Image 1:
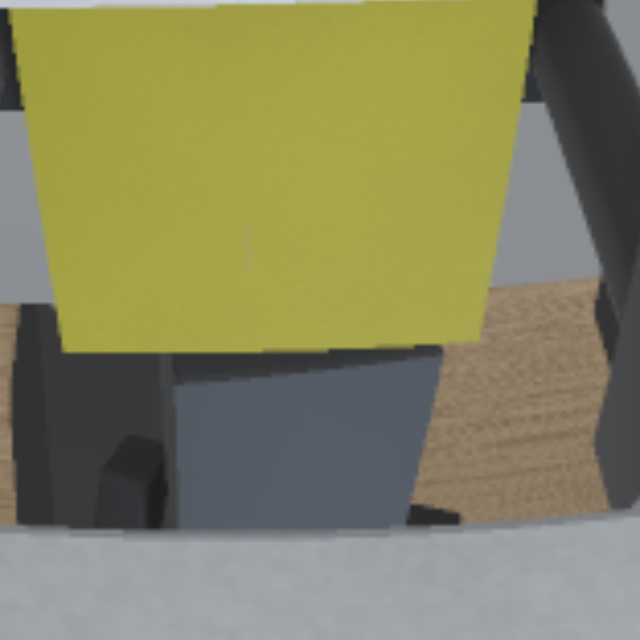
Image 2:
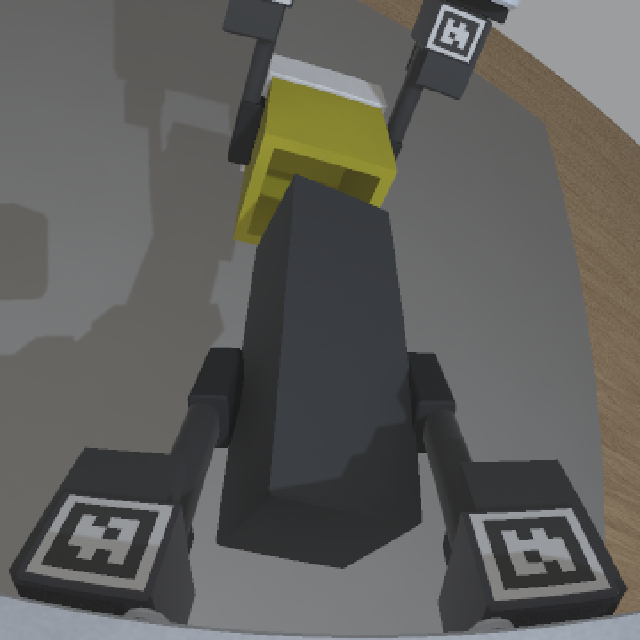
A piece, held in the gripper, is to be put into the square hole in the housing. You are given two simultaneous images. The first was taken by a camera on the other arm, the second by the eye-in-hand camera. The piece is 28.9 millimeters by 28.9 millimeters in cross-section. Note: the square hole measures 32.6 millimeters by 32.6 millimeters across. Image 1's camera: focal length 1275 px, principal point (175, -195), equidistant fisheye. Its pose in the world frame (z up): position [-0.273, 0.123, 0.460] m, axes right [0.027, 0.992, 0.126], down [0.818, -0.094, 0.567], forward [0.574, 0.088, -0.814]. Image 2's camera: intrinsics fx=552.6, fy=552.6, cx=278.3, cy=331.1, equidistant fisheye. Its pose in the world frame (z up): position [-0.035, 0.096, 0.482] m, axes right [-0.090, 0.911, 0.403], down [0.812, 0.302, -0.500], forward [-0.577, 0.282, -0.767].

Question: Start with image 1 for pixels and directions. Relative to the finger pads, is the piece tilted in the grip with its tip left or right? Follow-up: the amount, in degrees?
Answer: 0.0 degrees
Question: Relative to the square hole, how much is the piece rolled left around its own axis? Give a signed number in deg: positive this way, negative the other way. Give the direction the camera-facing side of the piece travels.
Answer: -6.8
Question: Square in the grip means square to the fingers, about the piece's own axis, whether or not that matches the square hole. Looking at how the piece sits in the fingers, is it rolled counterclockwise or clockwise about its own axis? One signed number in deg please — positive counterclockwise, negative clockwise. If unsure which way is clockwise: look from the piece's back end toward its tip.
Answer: -24.7
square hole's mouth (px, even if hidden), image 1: (266, 204)
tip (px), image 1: (290, 268)
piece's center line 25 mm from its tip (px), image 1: (281, 394)
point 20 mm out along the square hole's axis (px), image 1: (265, 319)
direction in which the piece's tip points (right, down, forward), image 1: [-0.02, -0.88, -0.47]
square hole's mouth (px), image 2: (311, 206)
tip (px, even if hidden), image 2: (320, 228)
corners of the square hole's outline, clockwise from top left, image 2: (274, 147), (381, 178), (343, 257), (246, 233)
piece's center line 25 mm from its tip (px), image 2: (319, 287)
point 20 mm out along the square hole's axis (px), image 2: (311, 247)
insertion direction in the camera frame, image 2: [0.04, -0.75, 0.67]
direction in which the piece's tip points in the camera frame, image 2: [0.06, -0.74, 0.67]
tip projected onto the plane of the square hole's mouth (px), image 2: (320, 207)
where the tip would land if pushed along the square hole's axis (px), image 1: (292, 205)
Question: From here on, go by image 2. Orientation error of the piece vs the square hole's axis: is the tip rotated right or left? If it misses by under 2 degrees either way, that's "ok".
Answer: ok
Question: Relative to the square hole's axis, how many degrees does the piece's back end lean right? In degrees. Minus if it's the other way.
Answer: -1.3
